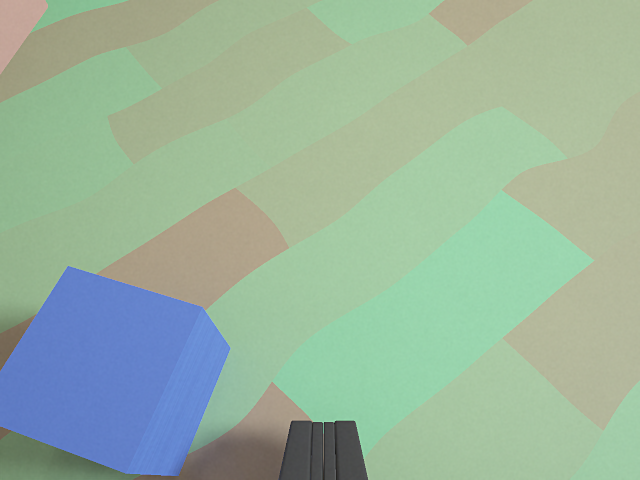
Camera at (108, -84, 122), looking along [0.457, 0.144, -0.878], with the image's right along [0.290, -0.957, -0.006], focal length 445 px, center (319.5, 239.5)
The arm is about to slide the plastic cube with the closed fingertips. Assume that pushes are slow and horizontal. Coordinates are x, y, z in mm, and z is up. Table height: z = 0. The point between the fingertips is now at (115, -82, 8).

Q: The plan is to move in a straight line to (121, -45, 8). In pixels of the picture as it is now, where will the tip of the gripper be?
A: (190, 376)

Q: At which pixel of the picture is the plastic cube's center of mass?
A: (125, 375)

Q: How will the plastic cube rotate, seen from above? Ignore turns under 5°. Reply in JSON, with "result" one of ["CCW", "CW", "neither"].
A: {"result": "CCW"}
